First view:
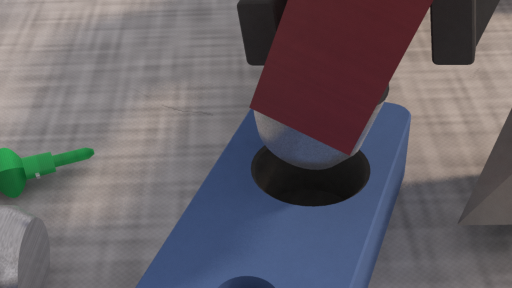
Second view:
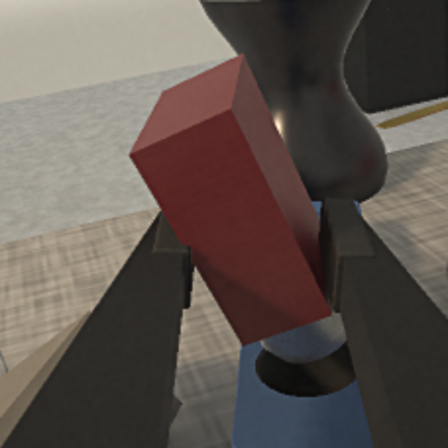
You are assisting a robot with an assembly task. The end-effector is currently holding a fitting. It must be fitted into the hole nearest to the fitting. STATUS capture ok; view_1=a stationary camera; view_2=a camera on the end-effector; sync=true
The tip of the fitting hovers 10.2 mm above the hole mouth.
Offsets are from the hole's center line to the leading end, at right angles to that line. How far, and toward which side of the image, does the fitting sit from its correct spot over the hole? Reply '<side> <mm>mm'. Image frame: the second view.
right 3mm
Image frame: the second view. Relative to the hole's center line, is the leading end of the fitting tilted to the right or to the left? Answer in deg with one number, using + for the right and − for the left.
+19
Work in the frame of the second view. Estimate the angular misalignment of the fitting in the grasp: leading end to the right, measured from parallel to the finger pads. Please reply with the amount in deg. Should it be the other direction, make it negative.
+27
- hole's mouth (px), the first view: (310, 167)
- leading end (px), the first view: (301, 136)
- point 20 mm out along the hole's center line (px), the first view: (311, 108)
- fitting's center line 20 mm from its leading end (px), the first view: (326, 81)
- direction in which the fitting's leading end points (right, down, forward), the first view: [-0.29, 0.71, 0.64]
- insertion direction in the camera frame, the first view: [0.02, 0.81, 0.59]
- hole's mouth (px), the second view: (308, 362)
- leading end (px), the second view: (314, 335)
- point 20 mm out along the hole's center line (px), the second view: (303, 309)
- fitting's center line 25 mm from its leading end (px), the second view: (281, 271)
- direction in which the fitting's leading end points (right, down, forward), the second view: [0.45, 0.82, 0.35]
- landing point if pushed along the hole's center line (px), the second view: (316, 361)
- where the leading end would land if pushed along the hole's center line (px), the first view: (301, 165)
